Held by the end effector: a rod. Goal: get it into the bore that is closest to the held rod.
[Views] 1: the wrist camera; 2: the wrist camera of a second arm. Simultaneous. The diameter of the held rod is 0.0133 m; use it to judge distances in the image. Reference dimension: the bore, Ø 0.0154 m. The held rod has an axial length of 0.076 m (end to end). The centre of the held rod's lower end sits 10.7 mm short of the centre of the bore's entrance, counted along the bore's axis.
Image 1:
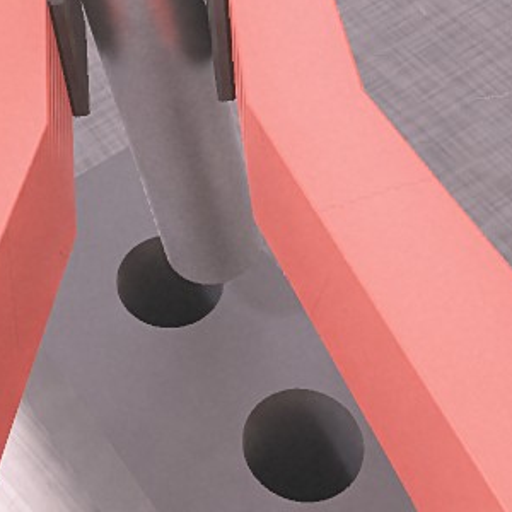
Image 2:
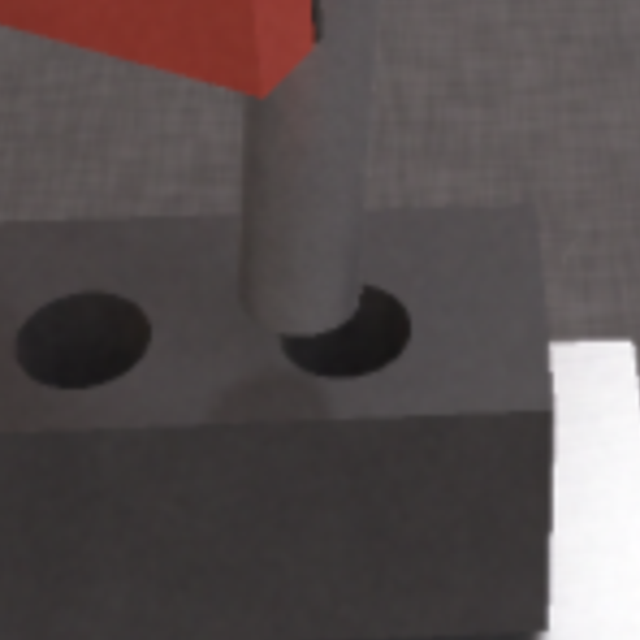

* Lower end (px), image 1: (213, 242)
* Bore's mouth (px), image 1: (169, 280)
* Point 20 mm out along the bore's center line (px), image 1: (160, 198)
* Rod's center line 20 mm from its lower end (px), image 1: (186, 150)
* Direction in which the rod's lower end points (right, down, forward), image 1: [0.27, 0.70, 0.66]
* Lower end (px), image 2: (298, 295)
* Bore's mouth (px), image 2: (344, 329)
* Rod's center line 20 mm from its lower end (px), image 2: (306, 147)
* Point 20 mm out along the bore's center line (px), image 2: (334, 200)
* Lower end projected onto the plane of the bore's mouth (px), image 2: (305, 362)
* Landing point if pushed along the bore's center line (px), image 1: (216, 284)

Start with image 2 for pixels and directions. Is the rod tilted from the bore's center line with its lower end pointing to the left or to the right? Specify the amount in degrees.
Left, 6 degrees

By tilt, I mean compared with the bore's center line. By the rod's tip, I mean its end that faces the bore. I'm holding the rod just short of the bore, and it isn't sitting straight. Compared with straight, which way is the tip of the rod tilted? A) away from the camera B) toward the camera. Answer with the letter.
B

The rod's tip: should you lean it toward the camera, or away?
away

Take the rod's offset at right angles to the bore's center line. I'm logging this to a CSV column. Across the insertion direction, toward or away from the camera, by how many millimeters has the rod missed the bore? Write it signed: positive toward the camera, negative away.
5

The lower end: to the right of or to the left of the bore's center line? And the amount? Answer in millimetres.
Left, 5 mm

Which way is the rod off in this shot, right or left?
It's off to the left.
